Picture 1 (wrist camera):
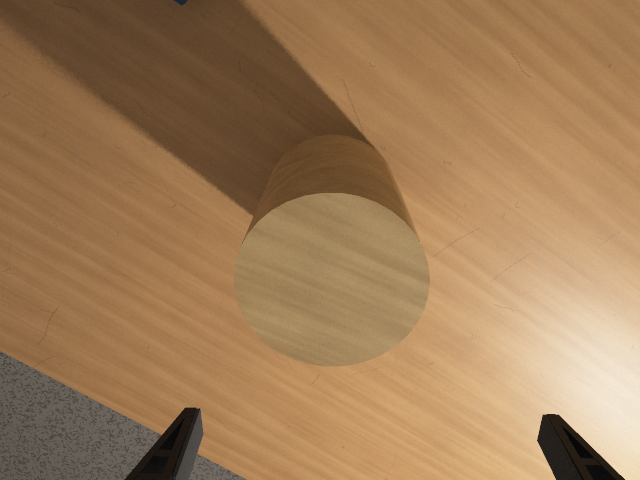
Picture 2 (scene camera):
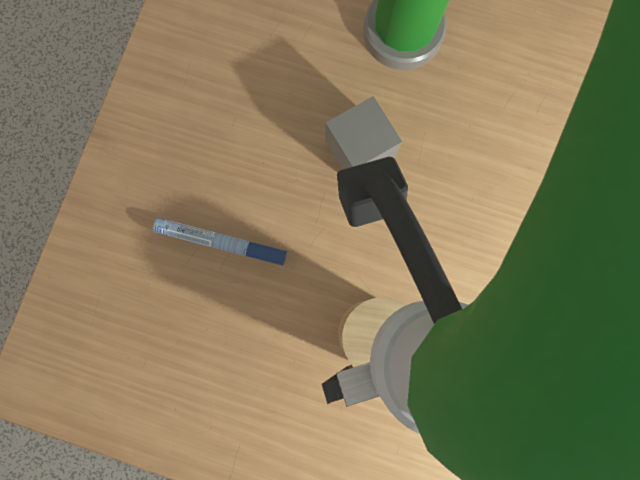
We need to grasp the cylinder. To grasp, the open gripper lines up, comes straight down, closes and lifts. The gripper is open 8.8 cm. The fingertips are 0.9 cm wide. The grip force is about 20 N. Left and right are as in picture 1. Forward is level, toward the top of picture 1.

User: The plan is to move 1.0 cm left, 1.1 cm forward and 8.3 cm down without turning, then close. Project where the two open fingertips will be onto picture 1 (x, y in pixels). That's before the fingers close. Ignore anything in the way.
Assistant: [224, 251] and [441, 253]

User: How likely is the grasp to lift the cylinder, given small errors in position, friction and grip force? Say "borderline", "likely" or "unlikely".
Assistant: likely

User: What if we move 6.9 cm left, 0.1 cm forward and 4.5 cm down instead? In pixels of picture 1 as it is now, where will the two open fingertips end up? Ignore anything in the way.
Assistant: [34, 320] and [287, 324]

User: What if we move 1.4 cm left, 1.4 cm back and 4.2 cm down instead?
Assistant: [193, 364] and [445, 368]

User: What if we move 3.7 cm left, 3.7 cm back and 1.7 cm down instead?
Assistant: [112, 467] and [383, 473]

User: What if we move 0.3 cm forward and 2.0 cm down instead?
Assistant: [217, 364] and [515, 369]
